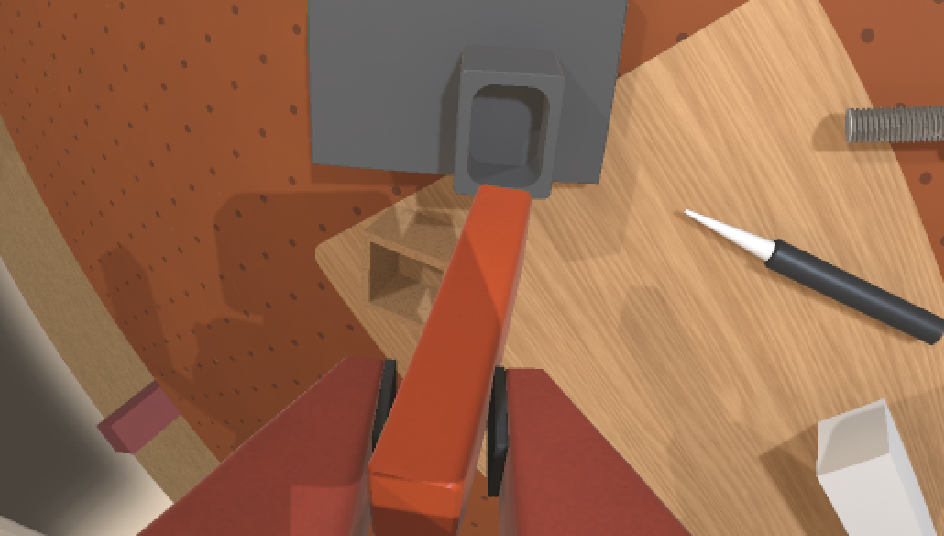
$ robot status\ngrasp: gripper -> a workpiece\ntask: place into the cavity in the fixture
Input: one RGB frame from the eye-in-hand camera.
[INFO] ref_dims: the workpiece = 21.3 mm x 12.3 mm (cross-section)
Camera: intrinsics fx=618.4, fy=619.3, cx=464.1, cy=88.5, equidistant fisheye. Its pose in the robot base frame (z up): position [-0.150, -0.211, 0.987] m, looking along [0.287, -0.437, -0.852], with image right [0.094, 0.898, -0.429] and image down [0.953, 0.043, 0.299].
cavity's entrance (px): [507, 138]
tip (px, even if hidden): [501, 226]
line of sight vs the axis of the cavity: 26°
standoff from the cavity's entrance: 22.2 mm
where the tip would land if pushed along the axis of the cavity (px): [499, 178]
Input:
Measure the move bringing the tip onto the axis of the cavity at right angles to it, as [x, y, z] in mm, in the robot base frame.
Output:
[-11.4, 3.0, -0.4]
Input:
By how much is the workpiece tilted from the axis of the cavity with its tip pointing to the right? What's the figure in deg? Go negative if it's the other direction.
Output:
+10
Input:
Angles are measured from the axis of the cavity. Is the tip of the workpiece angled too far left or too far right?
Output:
Too far right
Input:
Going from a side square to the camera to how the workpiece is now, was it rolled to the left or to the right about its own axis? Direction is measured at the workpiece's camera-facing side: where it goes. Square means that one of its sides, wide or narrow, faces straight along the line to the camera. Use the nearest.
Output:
left
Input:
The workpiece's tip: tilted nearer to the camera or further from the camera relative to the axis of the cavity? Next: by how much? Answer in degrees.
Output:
further, 2°
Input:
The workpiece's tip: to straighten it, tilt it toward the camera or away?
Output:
Toward, by 2°.
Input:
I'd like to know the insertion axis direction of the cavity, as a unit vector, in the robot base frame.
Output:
[-0.07, -0.40, -0.91]
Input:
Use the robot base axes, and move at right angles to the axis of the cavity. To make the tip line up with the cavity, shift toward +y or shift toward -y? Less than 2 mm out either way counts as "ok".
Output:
+y
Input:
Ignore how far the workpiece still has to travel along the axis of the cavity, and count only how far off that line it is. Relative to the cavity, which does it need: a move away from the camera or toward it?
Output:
toward
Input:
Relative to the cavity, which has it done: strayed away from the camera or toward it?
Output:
away
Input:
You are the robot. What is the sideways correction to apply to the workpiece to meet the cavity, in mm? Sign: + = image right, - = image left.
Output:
+2.7 mm
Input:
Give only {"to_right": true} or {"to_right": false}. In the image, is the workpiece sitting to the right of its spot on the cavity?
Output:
{"to_right": false}
